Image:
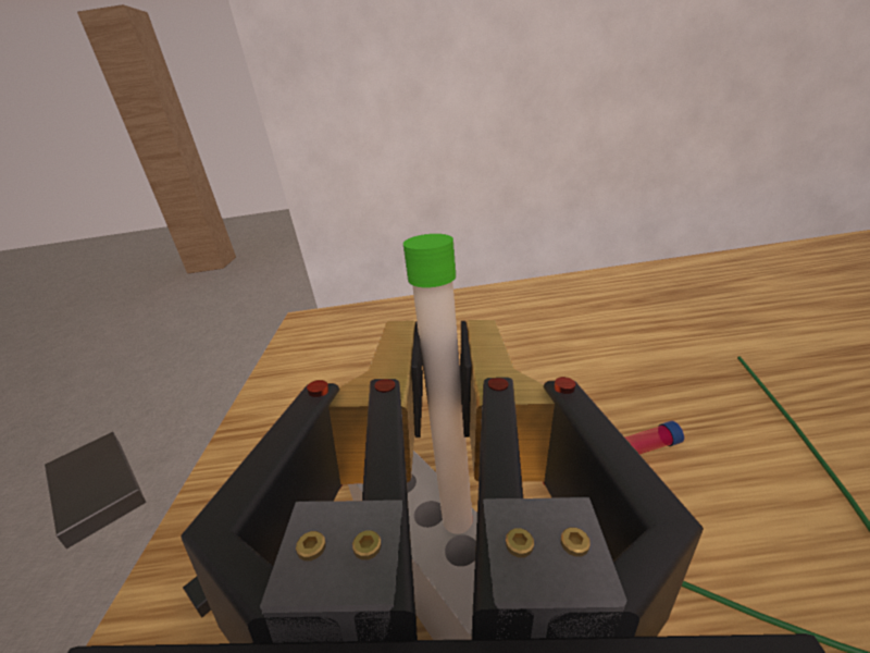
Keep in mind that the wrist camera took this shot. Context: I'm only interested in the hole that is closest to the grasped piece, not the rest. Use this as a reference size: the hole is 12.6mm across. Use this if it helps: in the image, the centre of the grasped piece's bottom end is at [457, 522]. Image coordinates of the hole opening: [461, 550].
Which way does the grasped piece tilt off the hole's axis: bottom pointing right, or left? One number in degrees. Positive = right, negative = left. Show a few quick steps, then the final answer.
Bottom at [457, 522]
50 mm back along its center line: [446, 414]
If it were straight, that would be at [439, 415]
The difference has a component of 7.2 px right
At about 3.16 px/mm, that's 7.2 / 3.16 = 2.3 mm
Its upper end leans asin(2.3 / 50) = 3° that way, so its bottom points left
So: -3

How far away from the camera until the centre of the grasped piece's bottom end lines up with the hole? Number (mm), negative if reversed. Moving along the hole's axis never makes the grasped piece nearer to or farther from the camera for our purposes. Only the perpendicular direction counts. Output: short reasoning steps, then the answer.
Bottom at [457, 522], hole at [461, 550]
Gap along the axis ≈ 8.1 mm
Pushed straight in, it lands at [460, 536]
Its miss has a component of 13.5 px away from the camera
Scale that way ≈ 2.45 px/mm
Offset = 13.5 / 2.45 = 5.5 mm
So: -5.5

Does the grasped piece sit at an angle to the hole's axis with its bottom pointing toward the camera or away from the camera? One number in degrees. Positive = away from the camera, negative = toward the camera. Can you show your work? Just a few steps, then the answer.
If it were straight, the grasped piece would be seen about 39° from end-on
It's seen about 38° from end-on
Its upper end leans 39 - 38 = 1° toward the camera, so its bottom points away from the camera
So: +1
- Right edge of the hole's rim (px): [478, 546]
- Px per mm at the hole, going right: 2.8
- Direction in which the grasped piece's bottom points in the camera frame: [0.09, 0.89, 0.45]
